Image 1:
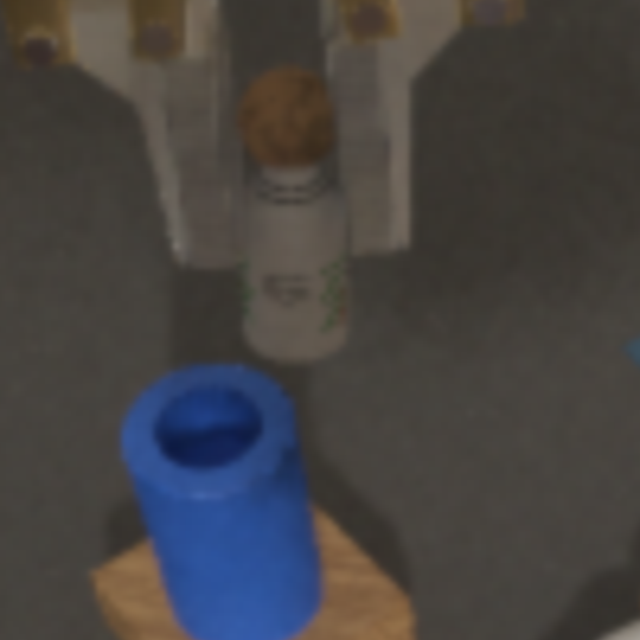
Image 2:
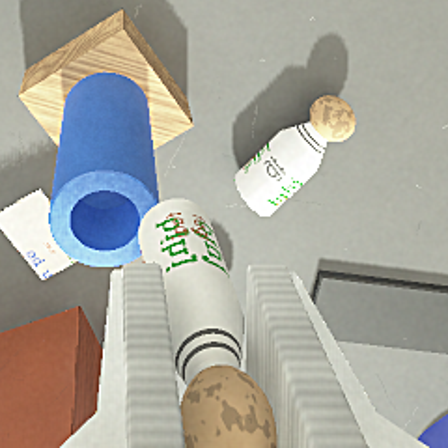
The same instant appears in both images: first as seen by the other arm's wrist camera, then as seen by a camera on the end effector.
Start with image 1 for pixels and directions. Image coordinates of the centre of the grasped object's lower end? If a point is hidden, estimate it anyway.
x=296, y=329

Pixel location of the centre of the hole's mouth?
x=208, y=426

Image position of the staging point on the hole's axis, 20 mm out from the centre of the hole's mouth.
x=187, y=338

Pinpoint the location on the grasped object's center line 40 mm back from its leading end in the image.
x=288, y=111

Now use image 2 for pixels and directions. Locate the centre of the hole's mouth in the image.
x=104, y=221

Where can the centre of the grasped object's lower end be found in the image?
x=174, y=230

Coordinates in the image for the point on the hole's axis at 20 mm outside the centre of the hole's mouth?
x=103, y=299

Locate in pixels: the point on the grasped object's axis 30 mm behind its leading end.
x=211, y=369

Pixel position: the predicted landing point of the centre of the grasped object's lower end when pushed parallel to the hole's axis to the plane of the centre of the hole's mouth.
x=168, y=191

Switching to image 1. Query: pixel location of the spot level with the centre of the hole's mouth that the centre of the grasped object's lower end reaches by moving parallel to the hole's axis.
x=304, y=378

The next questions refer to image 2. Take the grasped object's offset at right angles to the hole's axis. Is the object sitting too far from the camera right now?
No

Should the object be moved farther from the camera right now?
Yes

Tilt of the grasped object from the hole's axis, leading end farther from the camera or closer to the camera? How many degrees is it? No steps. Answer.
Farther, 4°

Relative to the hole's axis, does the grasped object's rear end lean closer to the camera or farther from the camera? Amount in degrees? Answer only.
Closer, 4°

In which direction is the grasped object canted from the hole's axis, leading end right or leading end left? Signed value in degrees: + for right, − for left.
-5

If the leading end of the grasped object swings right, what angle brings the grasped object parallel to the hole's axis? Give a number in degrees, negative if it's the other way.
5
